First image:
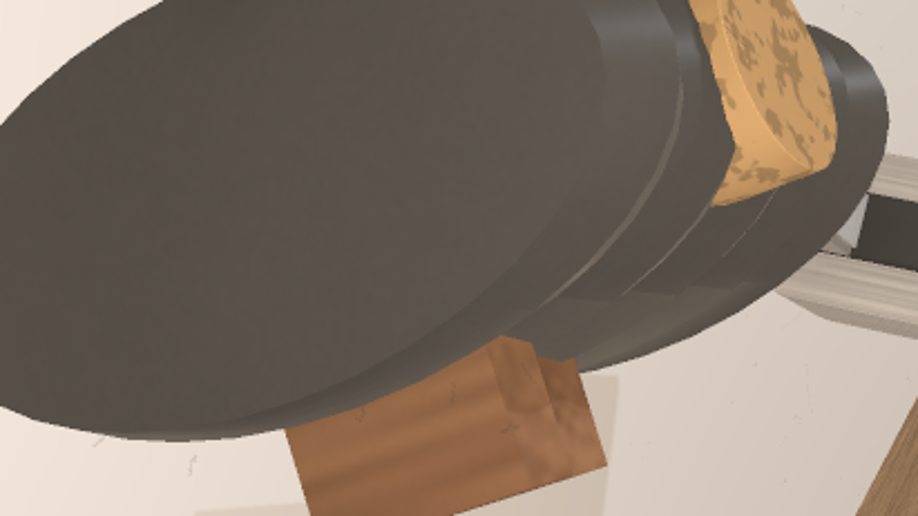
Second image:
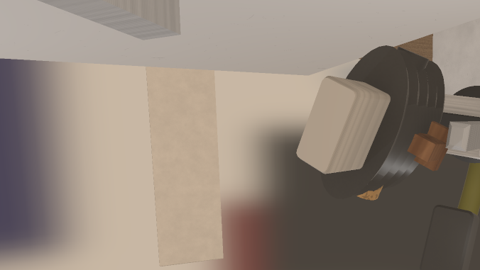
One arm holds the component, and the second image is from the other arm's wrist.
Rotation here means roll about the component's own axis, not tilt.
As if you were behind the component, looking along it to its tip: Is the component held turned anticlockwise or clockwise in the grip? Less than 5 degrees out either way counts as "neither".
Anticlockwise
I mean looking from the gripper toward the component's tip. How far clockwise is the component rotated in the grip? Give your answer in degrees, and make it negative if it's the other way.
-17
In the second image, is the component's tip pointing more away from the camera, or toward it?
Toward
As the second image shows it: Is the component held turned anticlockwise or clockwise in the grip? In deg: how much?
17 degrees clockwise
